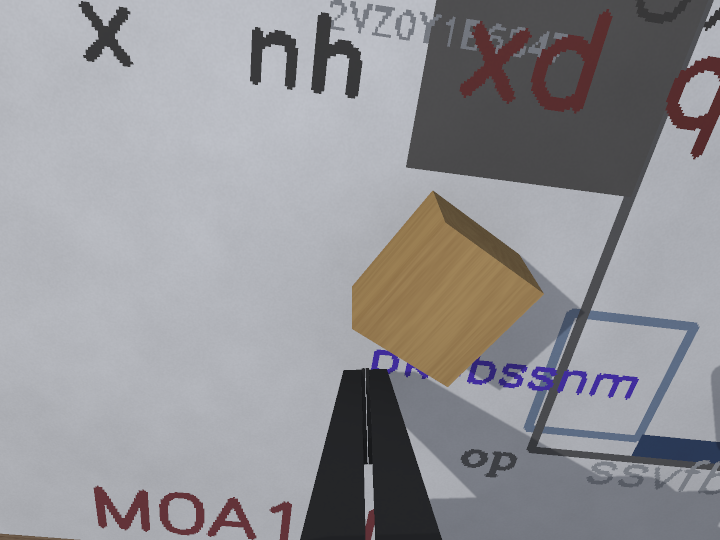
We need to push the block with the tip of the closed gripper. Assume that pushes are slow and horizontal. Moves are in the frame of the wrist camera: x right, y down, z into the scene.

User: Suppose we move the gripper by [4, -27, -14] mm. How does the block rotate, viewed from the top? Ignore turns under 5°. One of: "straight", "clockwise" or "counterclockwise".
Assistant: clockwise
